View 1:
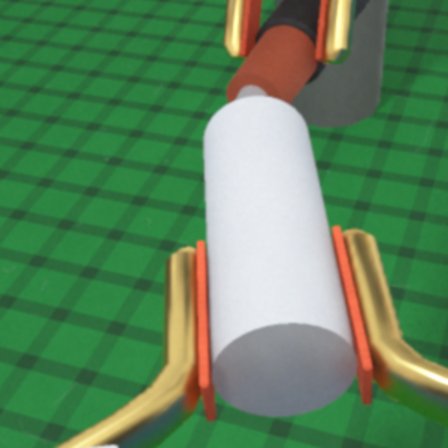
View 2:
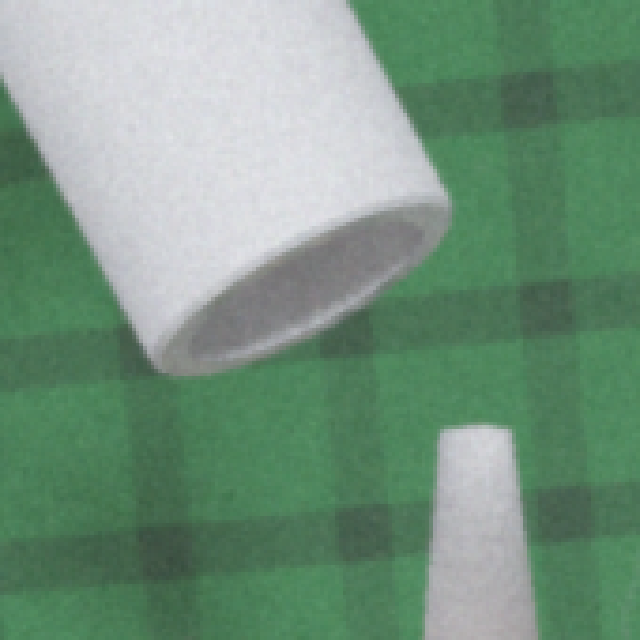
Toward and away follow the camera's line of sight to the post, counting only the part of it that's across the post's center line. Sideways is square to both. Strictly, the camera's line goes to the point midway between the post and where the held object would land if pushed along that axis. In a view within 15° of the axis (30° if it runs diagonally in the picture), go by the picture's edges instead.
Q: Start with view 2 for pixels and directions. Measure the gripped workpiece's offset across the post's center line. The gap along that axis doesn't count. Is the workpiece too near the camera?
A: Yes
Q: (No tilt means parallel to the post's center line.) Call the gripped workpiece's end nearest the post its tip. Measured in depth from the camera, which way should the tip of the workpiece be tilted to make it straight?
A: Away from the camera
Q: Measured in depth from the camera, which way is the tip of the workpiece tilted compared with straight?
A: Toward the camera
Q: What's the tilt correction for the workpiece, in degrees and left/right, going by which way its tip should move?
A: 26° left
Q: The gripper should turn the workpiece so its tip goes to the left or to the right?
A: So the tip goes to the left.
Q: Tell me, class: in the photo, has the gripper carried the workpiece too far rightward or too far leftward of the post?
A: It has carried it too far leftward.
